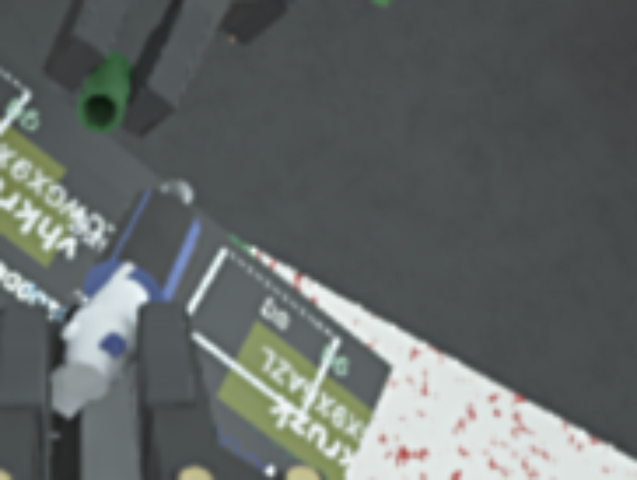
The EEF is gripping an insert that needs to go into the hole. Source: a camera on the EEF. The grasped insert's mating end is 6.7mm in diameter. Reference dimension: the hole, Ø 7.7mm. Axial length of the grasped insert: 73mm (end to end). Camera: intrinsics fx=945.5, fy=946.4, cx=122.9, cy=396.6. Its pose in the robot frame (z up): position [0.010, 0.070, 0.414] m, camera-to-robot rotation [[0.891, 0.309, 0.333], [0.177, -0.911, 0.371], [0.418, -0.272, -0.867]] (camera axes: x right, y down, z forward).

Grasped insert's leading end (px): (177, 191)
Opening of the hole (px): (99, 111)
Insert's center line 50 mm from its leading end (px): (119, 310)
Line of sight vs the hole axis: 24.7°
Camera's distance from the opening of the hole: 21.9 cm
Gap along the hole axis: 1 mm
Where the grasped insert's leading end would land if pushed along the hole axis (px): (177, 190)
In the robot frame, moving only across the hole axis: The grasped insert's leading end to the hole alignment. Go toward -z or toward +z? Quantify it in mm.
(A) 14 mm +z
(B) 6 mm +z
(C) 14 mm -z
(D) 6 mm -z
B
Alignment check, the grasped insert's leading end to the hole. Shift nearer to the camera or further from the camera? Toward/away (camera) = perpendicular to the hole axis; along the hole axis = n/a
Nearer
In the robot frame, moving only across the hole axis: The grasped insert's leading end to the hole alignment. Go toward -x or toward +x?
-x
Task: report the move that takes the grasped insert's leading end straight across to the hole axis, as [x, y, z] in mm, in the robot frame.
[-24.1, 6.8, 5.8]
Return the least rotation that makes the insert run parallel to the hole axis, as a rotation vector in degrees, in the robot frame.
[-4, 4, 8]
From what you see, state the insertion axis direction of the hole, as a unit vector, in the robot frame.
[0.15, 0.89, -0.44]
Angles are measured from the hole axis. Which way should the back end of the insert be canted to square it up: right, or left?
It should be canted right.
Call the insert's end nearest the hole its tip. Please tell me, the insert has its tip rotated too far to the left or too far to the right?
Too far to the right.
